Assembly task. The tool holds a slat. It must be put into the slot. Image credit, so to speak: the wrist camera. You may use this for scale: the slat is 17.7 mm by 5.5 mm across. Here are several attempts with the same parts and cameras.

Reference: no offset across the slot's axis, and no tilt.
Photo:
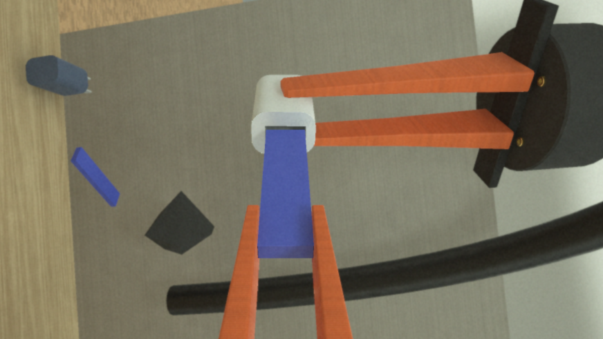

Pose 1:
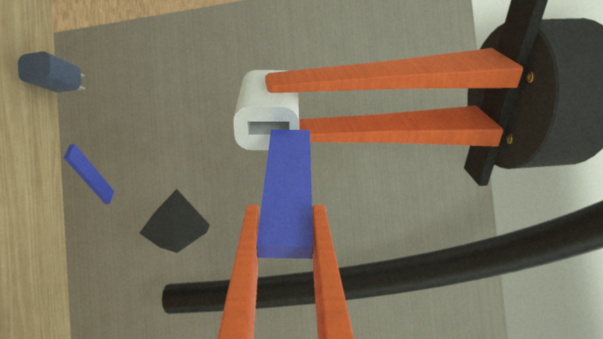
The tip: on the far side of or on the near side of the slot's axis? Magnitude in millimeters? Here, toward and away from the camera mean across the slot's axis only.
2.6 mm to the far side
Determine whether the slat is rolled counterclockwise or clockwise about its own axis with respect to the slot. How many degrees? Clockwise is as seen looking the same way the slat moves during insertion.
0 deg
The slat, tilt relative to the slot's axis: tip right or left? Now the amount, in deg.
1 deg right
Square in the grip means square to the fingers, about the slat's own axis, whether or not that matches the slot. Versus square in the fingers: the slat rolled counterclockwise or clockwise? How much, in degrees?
0 deg
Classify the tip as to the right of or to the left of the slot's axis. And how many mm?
10.1 mm right
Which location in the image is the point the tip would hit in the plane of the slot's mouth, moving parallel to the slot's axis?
[290, 134]
